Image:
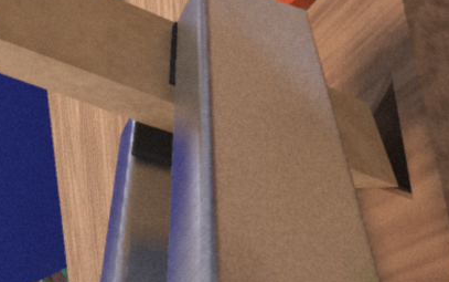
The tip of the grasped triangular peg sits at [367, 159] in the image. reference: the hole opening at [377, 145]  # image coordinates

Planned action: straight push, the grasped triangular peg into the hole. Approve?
Not yet. Tilt the grasped triangular peg's rear end 4° toward the bottom of the picture and 6° to the far side, pivoting on its tip. Roll it 14° clockwise, as seen from its rear end. Move the grasped triangular peg 3 mm toward the top of the picture and 2 mm to the far side. Then push it straight in.
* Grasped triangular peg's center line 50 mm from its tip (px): [150, 76]
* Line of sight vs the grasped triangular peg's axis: 51°
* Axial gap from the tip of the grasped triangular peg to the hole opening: 3 mm
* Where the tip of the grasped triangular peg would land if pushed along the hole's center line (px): [379, 163]
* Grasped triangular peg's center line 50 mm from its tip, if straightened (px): [137, 93]
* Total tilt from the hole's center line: 7°
